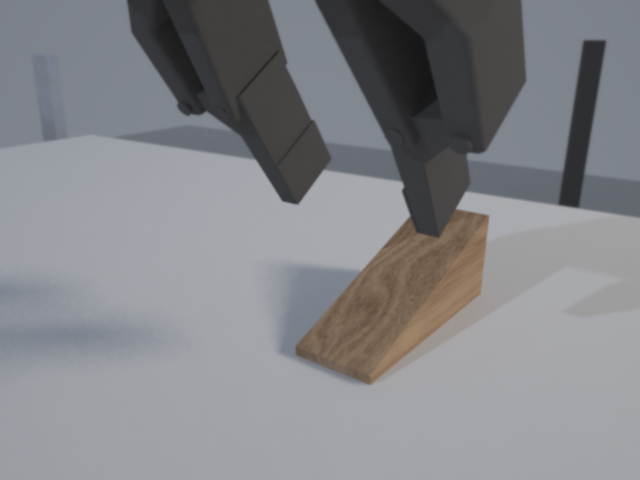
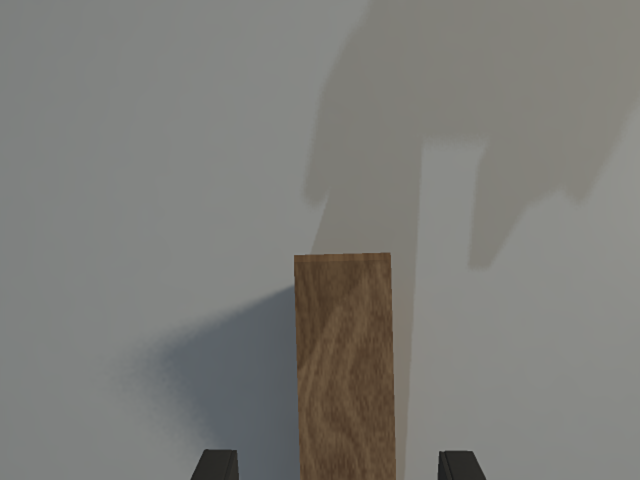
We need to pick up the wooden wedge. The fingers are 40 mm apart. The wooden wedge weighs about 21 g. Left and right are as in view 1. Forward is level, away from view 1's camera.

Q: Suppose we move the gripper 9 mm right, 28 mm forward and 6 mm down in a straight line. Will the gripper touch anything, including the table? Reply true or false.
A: false
